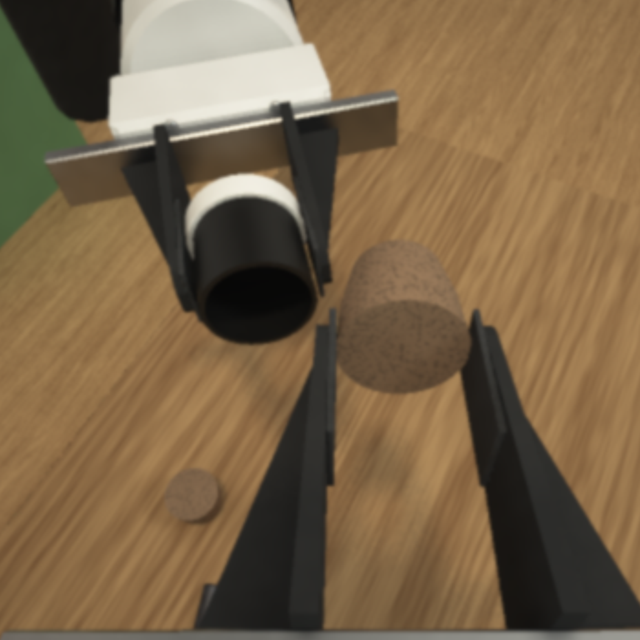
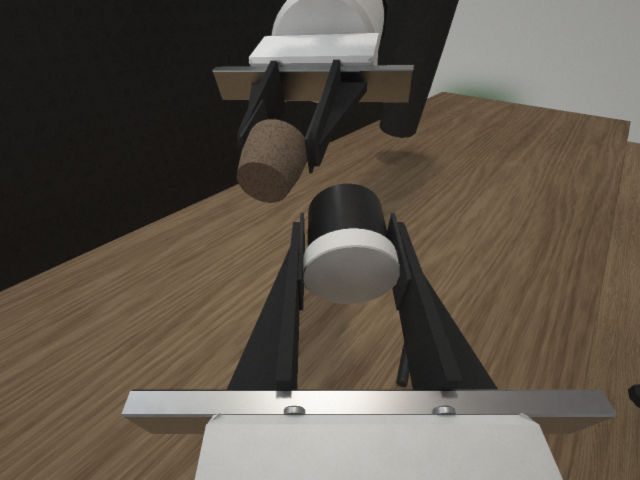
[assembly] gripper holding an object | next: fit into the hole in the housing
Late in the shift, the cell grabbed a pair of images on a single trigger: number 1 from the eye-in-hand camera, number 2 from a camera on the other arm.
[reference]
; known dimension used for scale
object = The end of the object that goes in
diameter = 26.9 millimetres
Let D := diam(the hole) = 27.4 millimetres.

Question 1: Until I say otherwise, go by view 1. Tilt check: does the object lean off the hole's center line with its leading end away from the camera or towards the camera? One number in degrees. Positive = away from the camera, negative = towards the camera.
+7

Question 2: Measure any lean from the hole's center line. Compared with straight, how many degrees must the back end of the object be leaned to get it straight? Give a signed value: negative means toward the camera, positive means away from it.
+7°

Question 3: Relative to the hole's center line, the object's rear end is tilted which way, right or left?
Left

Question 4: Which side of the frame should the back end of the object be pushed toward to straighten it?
Right

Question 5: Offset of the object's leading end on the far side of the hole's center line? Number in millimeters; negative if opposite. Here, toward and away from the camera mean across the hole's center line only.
-5.6

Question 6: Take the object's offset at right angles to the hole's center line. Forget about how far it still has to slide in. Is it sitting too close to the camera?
Yes

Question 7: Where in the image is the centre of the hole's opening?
(259, 306)

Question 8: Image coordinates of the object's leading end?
(396, 278)

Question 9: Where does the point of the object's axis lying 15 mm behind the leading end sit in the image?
(400, 321)

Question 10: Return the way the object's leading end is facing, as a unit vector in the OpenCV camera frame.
[-0.01, -0.74, 0.67]

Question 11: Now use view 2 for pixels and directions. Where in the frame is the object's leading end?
(262, 183)

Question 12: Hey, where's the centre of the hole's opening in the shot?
(344, 213)

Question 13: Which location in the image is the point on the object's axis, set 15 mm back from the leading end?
(273, 160)

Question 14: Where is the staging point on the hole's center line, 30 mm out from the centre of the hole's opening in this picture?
(340, 171)

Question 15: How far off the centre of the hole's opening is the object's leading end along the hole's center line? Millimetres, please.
8.4 mm

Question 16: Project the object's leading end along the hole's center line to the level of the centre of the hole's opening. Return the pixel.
(260, 196)

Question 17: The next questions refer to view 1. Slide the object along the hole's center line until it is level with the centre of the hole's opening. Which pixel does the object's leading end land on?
(387, 254)
